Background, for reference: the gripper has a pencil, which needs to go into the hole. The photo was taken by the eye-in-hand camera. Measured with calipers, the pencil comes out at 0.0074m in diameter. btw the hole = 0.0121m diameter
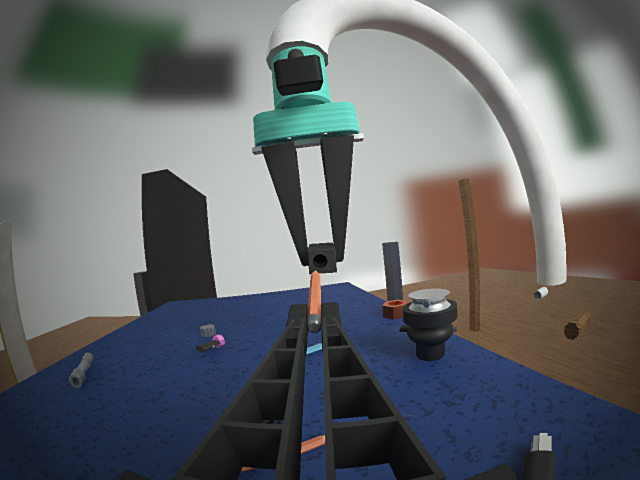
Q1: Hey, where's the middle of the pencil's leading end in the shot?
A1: [315, 270]

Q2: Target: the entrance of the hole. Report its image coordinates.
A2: [320, 261]

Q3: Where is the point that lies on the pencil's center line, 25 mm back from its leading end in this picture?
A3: [315, 282]

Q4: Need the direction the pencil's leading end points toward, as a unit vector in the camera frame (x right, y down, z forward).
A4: [-0.01, -0.20, 0.98]

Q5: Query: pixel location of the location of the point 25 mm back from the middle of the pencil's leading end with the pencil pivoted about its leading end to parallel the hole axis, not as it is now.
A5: [315, 278]

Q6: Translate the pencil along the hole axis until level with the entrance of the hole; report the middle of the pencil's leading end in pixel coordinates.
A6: [315, 267]

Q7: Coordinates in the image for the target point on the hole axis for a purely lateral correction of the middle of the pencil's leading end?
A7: [320, 264]

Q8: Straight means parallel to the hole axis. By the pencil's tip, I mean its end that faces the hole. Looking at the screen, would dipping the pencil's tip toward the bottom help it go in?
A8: Yes

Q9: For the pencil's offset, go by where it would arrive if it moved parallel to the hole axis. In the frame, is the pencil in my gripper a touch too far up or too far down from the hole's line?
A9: down

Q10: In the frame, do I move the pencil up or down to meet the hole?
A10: up
